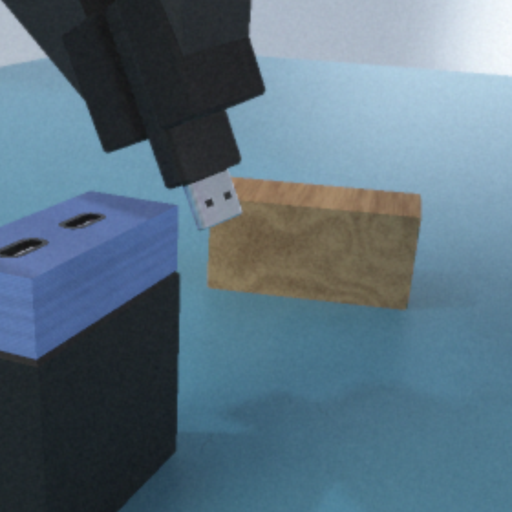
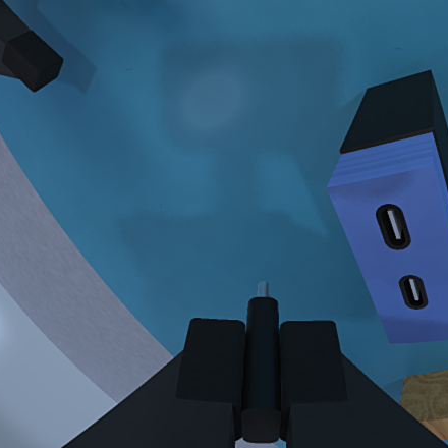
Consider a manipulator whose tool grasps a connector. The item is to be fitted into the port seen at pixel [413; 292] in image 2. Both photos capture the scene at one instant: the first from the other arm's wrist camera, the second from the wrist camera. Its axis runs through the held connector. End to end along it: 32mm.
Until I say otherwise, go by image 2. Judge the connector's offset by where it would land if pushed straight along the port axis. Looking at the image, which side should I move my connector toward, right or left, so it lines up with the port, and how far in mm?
Right, 30.2 mm
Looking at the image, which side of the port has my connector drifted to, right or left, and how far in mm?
Left, 30.2 mm
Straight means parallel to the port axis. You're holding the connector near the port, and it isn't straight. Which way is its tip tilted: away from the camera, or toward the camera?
away
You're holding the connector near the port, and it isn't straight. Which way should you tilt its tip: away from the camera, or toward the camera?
toward
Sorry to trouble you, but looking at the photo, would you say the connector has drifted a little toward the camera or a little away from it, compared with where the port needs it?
away
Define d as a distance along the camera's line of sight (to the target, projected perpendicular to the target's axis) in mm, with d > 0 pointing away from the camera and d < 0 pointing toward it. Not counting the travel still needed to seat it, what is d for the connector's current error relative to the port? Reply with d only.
7.4
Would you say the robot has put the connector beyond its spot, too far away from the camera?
Yes
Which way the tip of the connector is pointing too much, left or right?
It points too much to the left.
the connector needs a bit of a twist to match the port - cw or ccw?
ccw
